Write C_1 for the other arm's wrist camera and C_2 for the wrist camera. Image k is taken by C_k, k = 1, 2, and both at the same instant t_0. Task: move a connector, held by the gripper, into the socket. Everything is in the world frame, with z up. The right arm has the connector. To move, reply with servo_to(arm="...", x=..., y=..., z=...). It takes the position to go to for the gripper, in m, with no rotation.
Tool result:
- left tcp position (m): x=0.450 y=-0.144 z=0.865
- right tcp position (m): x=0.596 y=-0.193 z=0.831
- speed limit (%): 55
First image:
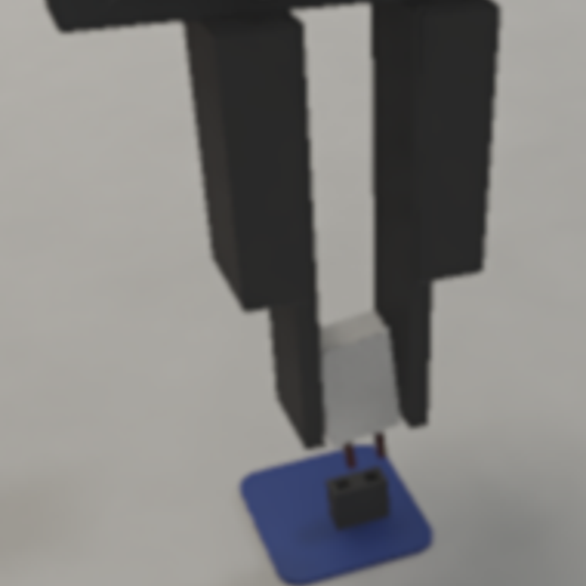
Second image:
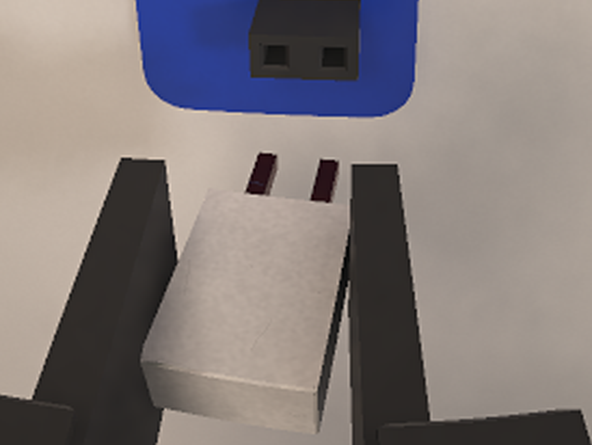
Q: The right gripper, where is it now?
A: x=0.596 y=-0.193 z=0.831
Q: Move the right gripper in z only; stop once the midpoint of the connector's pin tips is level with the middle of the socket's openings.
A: servo_to(arm="right", x=0.596, y=-0.193, z=0.819)
